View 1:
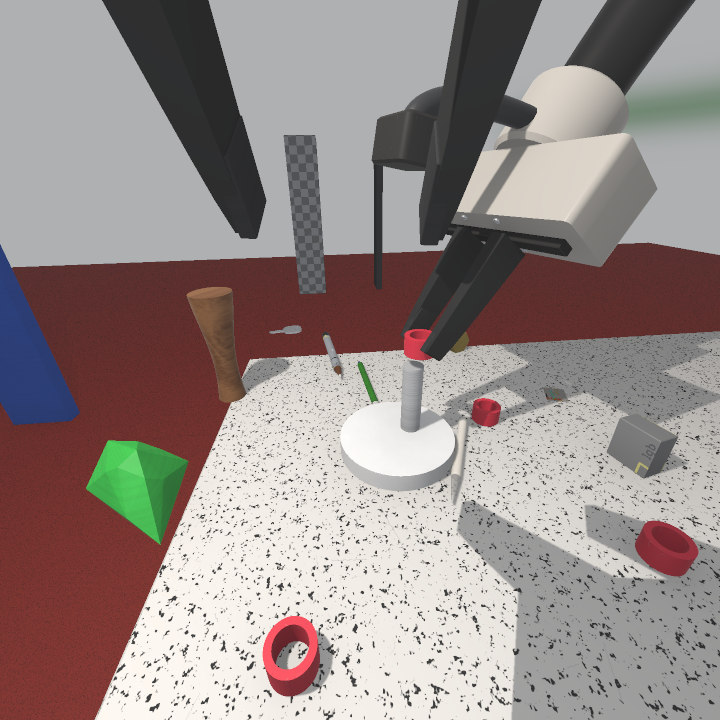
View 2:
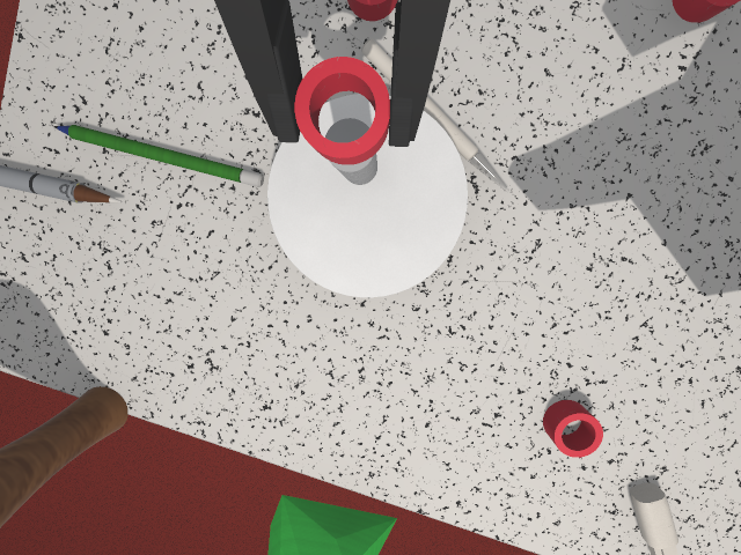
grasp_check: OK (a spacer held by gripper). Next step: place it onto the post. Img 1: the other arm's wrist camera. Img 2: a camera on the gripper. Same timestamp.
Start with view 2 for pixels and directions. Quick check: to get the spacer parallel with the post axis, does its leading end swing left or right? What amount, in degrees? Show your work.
Leading end at [347, 121]
10 mm back along its center line: [344, 113]
If it were straight, that would be at [344, 113]
The difference has a component of 0.0 px left
At about 3.64 px/mm, that's 0.0 / 3.64 = 0.0 mm
Its top leans asin(0.0 / 10) = 0° that way
Answer: 0°

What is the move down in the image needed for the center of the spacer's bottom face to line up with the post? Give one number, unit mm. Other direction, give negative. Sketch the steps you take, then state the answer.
Leading end at [347, 121], post at [349, 145]
Gap along the axis ≈ 9.7 mm
Pushed straight on, it lands at [350, 128]
Its miss has a component of 16.6 px up in the image
Scale that way ≈ 3.23 px/mm
Offset = 16.6 / 3.23 = 5.1 mm
Answer: 5.1
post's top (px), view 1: [413, 365]
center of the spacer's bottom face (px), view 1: [419, 353]
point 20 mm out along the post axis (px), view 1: [414, 342]
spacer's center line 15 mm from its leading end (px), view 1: [420, 335]
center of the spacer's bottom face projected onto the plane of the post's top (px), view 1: [419, 364]
